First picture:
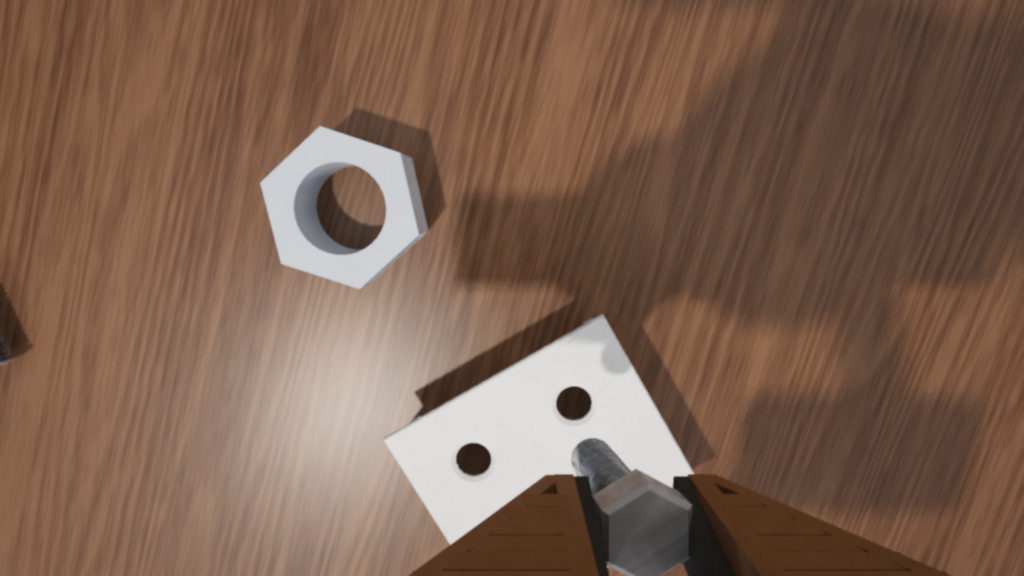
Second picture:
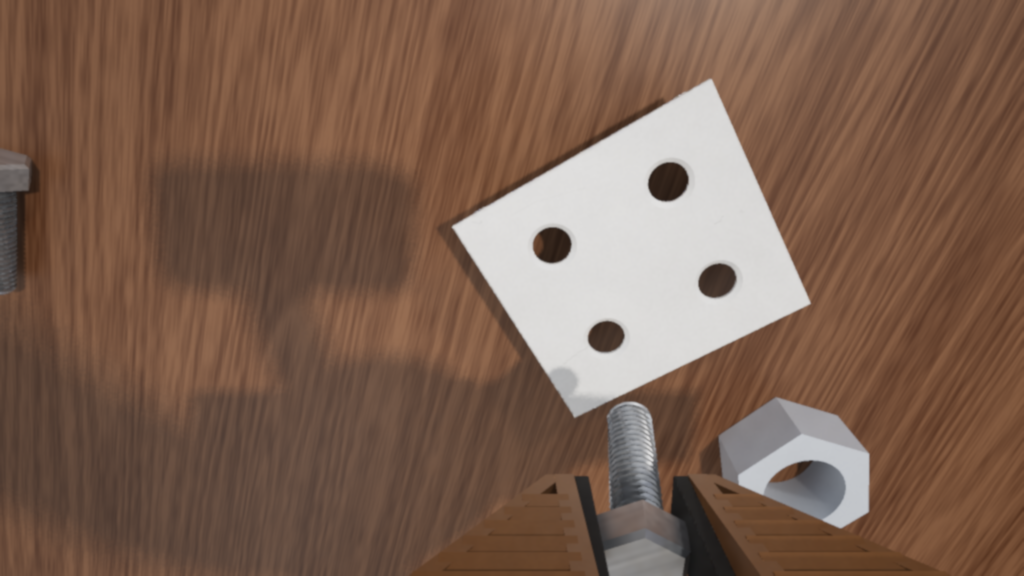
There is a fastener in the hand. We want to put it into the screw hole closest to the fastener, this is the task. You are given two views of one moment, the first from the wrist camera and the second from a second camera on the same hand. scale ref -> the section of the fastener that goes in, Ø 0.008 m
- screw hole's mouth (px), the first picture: [574, 404]
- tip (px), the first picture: [591, 458]
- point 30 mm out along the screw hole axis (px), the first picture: [589, 455]
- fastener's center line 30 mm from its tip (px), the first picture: [642, 527]
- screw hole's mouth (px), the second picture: [606, 339]
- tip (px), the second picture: [629, 418]
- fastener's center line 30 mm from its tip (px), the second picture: [639, 554]
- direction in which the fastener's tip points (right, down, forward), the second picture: [0.11, -0.45, 0.88]
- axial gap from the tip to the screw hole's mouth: 31.3 mm
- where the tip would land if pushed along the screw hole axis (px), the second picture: [606, 339]
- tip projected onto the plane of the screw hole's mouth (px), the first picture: [574, 404]

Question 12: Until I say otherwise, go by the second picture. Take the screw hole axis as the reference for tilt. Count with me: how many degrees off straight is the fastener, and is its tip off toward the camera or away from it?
2 degrees, toward the camera.

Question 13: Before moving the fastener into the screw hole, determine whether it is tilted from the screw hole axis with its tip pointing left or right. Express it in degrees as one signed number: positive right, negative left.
8

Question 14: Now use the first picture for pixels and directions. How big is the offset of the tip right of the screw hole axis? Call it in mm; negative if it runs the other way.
0.1
